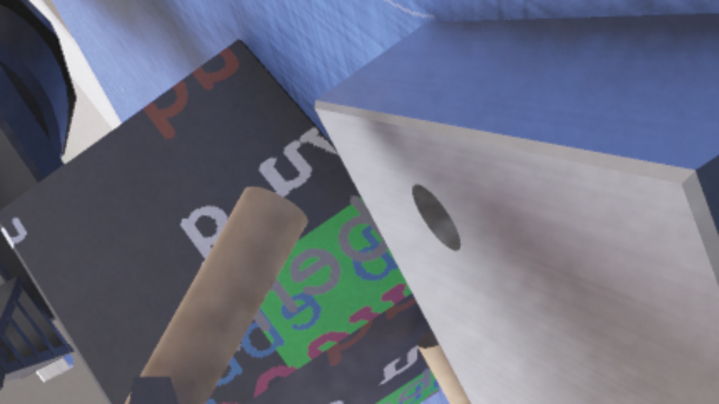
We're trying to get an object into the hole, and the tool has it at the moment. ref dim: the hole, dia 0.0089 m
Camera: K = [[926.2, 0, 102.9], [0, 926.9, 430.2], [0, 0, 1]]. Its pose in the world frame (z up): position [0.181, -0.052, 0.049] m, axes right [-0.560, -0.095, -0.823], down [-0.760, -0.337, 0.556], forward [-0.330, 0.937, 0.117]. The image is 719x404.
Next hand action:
Tilt the object's back end 26 degrees toward the top of the picture and 9 degrees to the far side, pivoting on its leading end. Move the object 11 mm toward the bottom of the picture and 3 mm to the near side. Then guide it straight in.
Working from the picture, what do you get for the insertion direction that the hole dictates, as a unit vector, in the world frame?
[0.00, 0.00, -1.00]
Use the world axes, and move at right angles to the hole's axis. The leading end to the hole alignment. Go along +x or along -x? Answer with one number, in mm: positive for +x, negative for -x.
-10
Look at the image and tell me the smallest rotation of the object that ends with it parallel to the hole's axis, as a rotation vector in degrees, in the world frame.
[-16, 23, 0]
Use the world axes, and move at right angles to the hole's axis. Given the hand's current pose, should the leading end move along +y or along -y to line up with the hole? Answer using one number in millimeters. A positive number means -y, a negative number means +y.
+6
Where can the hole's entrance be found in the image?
[435, 217]
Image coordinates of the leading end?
[275, 206]
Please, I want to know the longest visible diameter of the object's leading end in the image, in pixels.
71 px
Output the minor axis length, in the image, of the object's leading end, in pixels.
23 px
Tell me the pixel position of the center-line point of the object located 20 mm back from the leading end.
[191, 356]
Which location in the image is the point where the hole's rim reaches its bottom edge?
[457, 250]
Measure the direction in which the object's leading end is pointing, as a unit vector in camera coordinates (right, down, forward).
[0.49, -0.87, 0.02]
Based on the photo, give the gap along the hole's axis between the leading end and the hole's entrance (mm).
13 mm
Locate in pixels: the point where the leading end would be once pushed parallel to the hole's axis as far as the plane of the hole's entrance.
[374, 138]
